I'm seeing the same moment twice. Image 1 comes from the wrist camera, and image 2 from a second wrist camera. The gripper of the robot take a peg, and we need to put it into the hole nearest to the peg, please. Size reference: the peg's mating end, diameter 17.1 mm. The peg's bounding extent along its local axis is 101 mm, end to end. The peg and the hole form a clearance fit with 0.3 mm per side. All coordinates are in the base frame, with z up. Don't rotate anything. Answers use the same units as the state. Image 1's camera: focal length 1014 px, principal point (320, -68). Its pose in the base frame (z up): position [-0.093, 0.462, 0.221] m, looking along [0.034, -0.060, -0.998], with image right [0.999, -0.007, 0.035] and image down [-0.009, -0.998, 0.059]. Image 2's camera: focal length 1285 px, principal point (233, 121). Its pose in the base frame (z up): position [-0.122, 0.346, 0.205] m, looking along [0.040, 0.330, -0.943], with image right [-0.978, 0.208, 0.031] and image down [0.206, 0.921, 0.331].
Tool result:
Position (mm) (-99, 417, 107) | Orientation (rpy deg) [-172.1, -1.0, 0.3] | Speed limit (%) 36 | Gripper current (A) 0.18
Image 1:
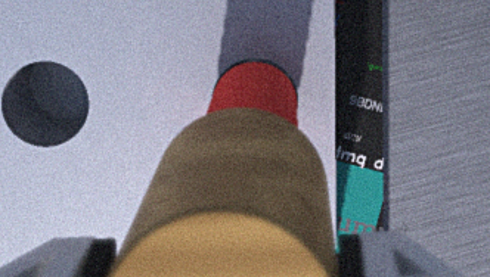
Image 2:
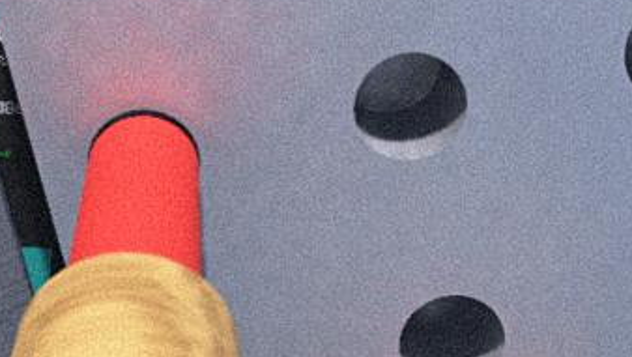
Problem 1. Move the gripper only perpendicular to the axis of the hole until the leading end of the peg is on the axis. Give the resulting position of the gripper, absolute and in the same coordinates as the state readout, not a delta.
(-99, 417, 107)
